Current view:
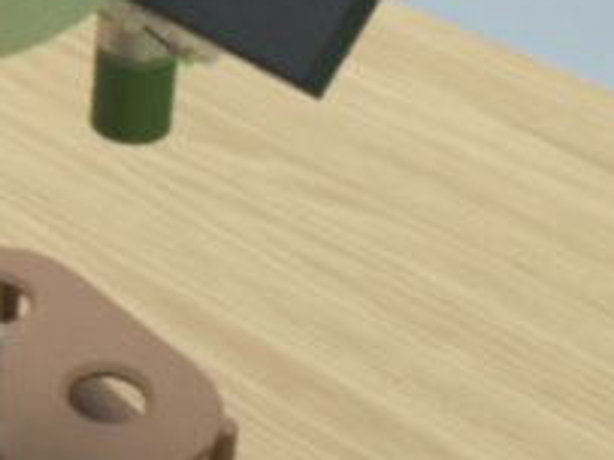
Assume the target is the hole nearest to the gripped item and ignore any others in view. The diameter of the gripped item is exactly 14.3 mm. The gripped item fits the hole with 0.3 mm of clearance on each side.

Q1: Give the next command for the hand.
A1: It's lined up and straight, so slide it straight in.

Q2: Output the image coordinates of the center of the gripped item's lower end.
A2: [130, 125]

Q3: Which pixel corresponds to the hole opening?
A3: [107, 391]

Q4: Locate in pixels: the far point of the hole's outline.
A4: [109, 366]

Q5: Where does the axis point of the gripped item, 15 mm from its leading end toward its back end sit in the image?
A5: [136, 49]

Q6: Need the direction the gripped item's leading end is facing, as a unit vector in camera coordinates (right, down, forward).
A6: [-0.04, 0.90, 0.44]

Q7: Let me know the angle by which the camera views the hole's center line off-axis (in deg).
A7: 51 degrees

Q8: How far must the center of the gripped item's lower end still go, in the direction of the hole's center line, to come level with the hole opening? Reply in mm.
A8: 57.7 mm

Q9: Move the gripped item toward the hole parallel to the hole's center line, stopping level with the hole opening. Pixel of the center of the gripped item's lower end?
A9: [106, 391]
